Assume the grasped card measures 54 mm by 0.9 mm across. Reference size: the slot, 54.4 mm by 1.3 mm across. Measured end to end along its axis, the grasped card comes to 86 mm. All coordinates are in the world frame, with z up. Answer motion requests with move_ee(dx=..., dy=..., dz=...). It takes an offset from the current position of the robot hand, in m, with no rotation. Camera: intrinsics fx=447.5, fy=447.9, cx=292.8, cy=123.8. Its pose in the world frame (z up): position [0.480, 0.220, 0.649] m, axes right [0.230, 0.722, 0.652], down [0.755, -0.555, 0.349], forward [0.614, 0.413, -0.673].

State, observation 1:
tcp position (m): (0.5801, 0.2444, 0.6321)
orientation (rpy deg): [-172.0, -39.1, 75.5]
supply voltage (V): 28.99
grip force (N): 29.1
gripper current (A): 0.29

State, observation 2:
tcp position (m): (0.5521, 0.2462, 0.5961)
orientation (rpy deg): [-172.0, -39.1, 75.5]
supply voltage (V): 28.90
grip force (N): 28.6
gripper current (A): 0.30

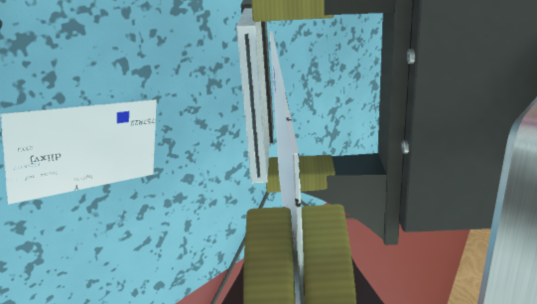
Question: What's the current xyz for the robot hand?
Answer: (0.5521, 0.2462, 0.5961)
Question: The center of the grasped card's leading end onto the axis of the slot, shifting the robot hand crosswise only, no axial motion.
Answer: move_ee(dx=-0.0008, dy=-0.0063, dz=-0.0050)
